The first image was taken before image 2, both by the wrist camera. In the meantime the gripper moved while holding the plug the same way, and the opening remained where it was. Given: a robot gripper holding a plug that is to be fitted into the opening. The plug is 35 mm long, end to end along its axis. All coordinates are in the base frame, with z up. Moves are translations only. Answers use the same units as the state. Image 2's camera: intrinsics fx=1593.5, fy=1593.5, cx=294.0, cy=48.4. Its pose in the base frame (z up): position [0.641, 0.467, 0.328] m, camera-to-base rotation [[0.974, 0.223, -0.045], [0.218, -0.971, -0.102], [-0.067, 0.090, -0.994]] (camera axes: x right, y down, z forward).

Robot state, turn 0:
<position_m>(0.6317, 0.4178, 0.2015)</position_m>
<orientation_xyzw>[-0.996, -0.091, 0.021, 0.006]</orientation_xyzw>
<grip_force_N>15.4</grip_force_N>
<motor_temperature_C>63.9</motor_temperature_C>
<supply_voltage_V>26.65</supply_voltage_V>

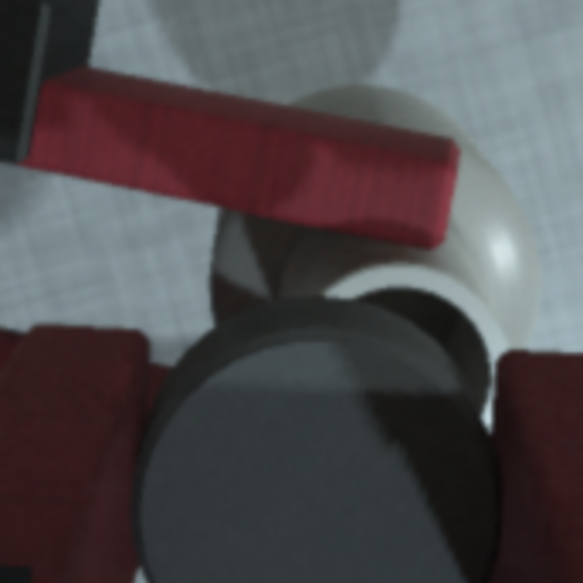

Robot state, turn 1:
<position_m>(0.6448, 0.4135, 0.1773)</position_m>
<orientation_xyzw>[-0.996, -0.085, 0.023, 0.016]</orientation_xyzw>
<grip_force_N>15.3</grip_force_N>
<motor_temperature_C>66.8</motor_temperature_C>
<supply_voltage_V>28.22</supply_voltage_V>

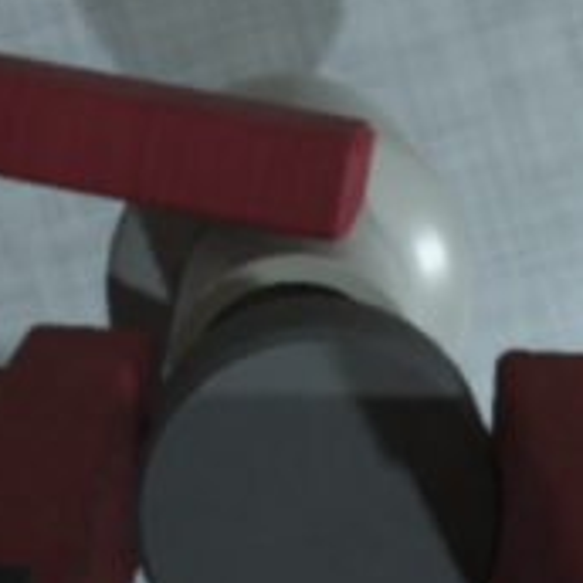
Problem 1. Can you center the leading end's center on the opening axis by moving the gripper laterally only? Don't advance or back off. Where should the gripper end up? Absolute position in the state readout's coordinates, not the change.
(0.6437, 0.4120, 0.1774)

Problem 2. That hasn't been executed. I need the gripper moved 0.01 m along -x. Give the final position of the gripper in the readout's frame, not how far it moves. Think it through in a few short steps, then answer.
Now at (0.6448, 0.4135, 0.1773)
Move by (-0.0100, 0.0000, 0.0000)
x: 0.6448 - 0.0100 = 0.6348
y: 0.4135 + 0.0000 = 0.4135
z: 0.1773 + 0.0000 = 0.1773
So: (0.6348, 0.4135, 0.1773)
